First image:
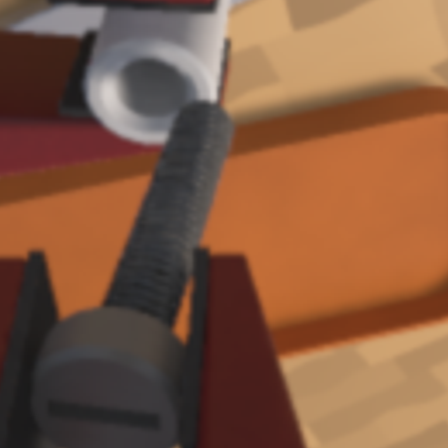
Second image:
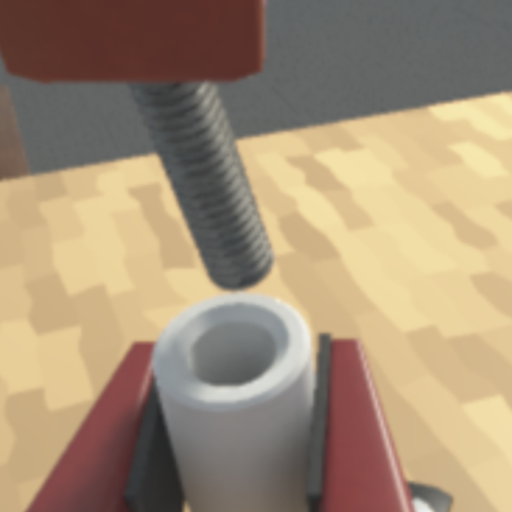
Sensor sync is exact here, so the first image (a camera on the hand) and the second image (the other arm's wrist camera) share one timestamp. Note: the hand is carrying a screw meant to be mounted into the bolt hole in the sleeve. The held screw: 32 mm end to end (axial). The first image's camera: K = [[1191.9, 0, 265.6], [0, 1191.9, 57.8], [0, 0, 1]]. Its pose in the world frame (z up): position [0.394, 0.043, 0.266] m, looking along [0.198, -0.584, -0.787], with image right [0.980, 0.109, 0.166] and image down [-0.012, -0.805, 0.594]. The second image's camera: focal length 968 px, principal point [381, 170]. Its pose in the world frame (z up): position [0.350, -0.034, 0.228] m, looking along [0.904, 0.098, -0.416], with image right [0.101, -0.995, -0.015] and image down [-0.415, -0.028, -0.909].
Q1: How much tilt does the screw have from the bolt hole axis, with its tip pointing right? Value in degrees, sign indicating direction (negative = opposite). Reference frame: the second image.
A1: +8

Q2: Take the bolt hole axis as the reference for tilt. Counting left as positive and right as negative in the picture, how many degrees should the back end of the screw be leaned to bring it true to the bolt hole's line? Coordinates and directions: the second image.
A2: -8°

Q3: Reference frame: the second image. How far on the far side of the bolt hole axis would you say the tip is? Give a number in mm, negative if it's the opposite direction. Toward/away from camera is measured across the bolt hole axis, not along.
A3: +4.5

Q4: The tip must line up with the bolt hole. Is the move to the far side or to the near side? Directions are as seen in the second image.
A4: near side

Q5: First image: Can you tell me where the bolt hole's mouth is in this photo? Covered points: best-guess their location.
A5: [149, 95]

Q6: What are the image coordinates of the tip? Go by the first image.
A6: [204, 124]

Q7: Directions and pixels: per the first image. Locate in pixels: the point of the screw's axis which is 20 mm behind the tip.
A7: [149, 282]

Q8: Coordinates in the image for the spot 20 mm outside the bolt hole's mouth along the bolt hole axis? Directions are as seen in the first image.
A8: [112, 274]

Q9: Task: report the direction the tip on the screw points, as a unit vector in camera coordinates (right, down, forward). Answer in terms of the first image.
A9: [0.14, -0.47, 0.87]

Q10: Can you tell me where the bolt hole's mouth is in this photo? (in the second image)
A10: [231, 344]

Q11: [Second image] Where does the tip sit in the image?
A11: [242, 267]

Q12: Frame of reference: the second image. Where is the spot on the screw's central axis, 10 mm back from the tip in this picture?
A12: [202, 163]

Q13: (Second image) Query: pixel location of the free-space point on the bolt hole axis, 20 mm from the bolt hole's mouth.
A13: [187, 99]

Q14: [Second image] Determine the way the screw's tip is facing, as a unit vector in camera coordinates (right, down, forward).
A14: [0.16, 0.73, 0.66]

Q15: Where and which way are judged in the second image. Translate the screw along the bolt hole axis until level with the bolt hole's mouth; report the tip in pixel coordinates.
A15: [246, 295]

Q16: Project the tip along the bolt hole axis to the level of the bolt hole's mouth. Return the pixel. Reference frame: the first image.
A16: [207, 103]
